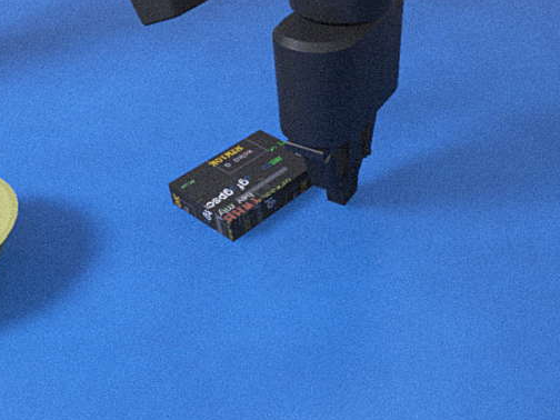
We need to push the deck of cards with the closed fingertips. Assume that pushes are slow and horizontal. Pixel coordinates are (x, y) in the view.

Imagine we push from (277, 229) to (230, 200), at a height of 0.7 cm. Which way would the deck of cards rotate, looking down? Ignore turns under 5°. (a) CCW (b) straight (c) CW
c
